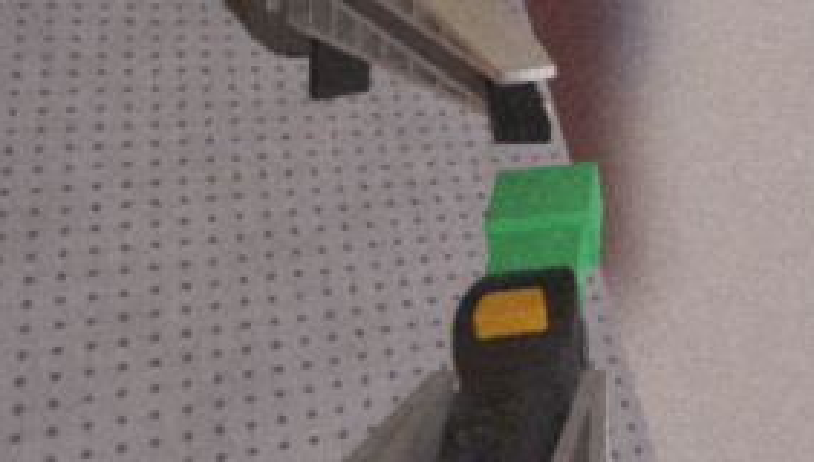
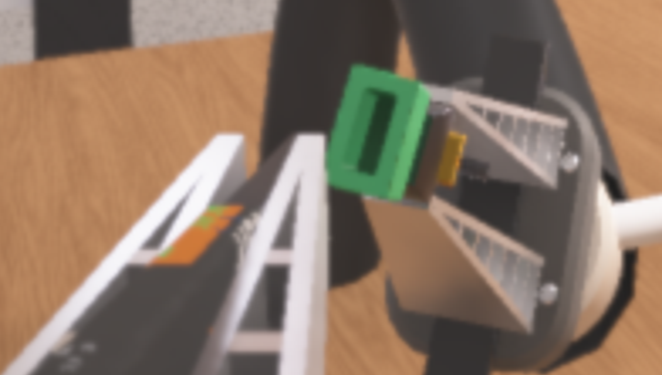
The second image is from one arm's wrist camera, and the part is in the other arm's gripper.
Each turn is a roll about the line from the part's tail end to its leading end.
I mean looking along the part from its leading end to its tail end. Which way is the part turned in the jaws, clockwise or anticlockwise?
clockwise
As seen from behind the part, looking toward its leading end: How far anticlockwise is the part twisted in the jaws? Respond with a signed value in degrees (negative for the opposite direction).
4
